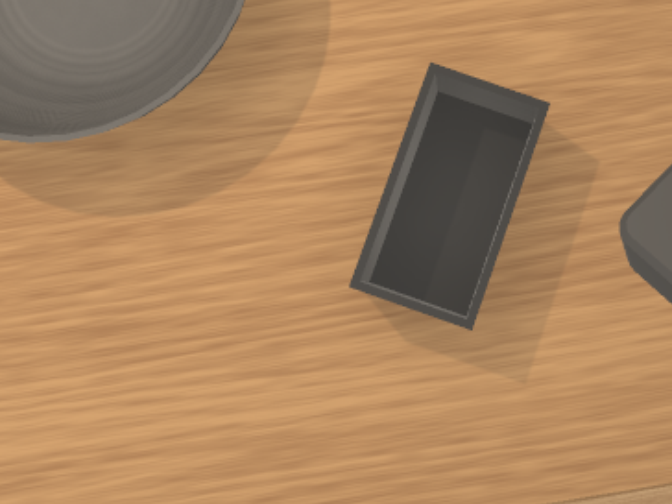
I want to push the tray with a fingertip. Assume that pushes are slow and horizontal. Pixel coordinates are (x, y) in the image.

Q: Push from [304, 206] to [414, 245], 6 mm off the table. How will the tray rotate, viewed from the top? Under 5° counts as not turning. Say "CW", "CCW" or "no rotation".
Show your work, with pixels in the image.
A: In the image, it goes mostly right.
The center of mass is at [451, 199].
The push's line passes below the center of mass.
Pushing right, below the center of mass, turns it counterclockwise.
Answer: CCW
